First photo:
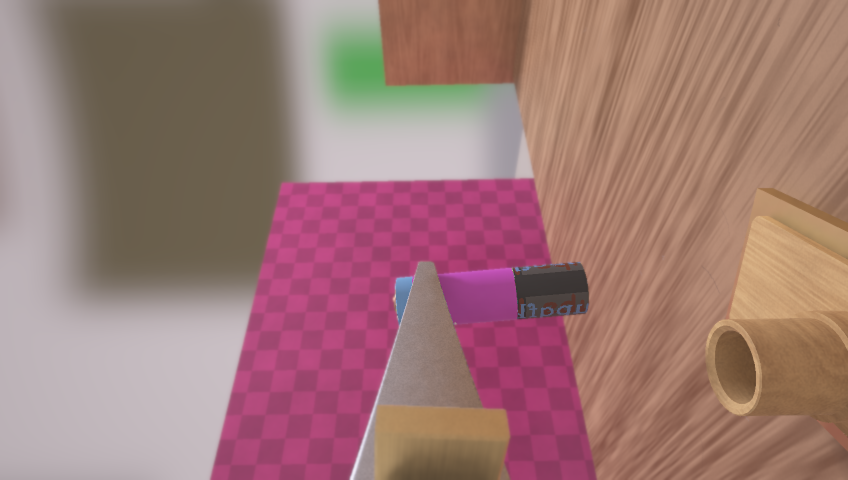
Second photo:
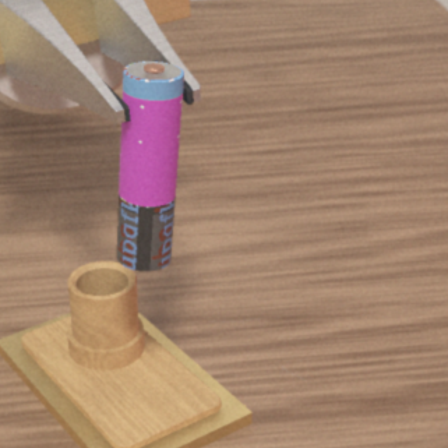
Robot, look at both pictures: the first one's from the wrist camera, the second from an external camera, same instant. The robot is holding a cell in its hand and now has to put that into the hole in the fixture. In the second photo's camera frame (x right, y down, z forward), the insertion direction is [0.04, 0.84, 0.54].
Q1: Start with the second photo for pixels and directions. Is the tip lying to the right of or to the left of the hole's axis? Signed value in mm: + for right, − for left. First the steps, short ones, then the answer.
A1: Tip at (143, 258), hole at (102, 279)
Gap along the axis ≈ 30.9 mm
Pushed straight in, it lands at (146, 333)
Its miss has a component of 41.5 px right
Scale that way ≈ 2.72 px/mm
Offset = 41.5 / 2.72 = 15.3 mm
Answer: 15.3
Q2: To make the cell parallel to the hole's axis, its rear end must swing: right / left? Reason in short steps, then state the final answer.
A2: Tip at (143, 258)
50 mm back along its center line: (151, 117)
If it were straight, that would be at (138, 119)
The difference has a component of 13.6 px right
At about 3.26 px/mm, that's 13.6 / 3.26 = 4.2 mm
Its rear end leans asin(4.2 / 50) = 5° that way, so its tip points left
Answer: left
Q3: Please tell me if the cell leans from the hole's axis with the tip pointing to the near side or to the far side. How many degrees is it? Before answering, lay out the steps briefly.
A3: Tip at (143, 258)
50 mm back along its center line: (151, 117)
If it were straight, that would be at (138, 119)
The difference has a component of 2.0 px to the far side
At about 1.33 px/mm, that's 2.0 / 1.33 = 1.5 mm
Its rear end leans asin(1.5 / 50) = 2° that way, so its tip points to the near side
Answer: 2 deg to the near side
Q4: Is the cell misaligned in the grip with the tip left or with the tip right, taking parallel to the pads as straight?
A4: left
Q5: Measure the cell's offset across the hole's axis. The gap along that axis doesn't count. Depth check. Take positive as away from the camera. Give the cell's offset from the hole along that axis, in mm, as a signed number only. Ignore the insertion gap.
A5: -36.4
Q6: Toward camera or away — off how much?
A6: 36.4 mm toward the camera.
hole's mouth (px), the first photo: (730, 366)
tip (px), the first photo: (582, 287)
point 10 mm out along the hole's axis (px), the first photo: (694, 367)
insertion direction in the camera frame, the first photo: [1.00, -0.02, -0.01]
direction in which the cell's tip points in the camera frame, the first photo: [0.99, -0.09, -0.06]
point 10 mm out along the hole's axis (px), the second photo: (100, 256)
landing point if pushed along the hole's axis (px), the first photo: (670, 286)
